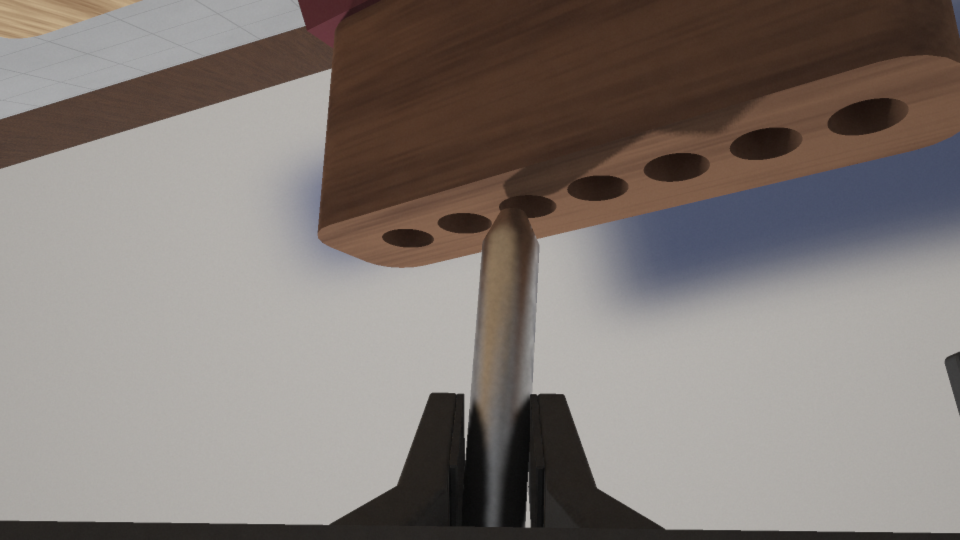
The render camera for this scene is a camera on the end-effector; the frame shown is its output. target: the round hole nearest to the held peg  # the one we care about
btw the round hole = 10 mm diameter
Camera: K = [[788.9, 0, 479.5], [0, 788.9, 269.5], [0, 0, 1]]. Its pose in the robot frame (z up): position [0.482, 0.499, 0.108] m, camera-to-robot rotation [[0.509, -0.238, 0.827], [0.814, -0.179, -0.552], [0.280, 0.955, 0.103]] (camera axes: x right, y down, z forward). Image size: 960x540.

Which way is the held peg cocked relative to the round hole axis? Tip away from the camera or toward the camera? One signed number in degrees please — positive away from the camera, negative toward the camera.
2

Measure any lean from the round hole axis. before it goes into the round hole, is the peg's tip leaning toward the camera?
no

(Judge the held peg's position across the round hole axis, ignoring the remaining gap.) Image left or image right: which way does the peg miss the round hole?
Image left

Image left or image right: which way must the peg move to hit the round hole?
Image right

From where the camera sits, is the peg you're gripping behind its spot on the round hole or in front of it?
In front

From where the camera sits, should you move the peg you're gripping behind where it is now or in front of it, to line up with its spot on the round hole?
Behind

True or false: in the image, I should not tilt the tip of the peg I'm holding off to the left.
False

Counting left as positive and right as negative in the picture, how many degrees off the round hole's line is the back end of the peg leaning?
3°

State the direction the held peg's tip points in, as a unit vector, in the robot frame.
[0.56, 0.03, -0.83]

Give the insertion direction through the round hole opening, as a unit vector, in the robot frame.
[0.50, 0.00, -0.87]

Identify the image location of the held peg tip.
(512, 213)

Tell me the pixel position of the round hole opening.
(527, 207)

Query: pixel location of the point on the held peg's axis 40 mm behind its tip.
(497, 455)

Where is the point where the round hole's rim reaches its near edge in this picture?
(527, 195)

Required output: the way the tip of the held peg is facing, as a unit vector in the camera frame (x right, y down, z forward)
[0.07, -0.93, 0.36]

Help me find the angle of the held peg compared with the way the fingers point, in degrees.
52 degrees

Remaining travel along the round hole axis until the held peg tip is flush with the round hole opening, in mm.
2.8 mm

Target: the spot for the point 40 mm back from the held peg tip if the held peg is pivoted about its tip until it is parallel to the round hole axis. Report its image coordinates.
(513, 457)

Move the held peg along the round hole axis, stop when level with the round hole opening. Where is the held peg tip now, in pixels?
(512, 198)

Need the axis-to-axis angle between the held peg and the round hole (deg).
4 degrees
